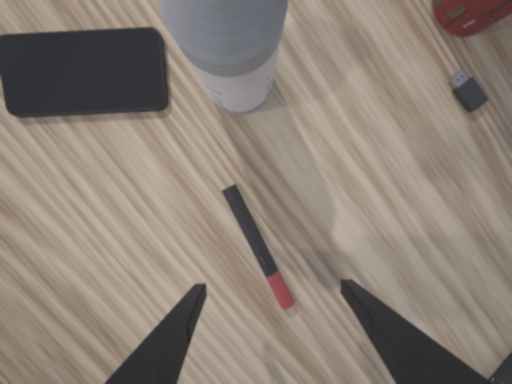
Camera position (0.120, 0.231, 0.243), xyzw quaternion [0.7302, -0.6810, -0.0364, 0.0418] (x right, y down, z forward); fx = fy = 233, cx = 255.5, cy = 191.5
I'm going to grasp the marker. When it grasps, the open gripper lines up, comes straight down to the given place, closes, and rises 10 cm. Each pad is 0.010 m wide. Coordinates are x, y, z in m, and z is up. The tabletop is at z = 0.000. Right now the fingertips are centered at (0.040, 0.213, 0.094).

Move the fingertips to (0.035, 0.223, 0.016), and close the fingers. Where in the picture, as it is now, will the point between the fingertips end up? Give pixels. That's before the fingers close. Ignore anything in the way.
(257, 250)

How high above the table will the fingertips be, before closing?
0.016 m

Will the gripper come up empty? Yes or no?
Yes

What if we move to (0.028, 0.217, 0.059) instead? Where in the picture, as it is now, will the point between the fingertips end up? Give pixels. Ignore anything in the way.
(264, 278)

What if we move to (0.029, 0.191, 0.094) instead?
(304, 304)

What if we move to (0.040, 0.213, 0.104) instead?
(274, 296)

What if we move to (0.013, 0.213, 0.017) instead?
(265, 272)

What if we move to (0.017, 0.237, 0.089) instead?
(236, 312)

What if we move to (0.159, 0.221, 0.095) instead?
(276, 103)

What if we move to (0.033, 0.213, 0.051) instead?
(268, 268)

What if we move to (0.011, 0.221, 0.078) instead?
(258, 312)
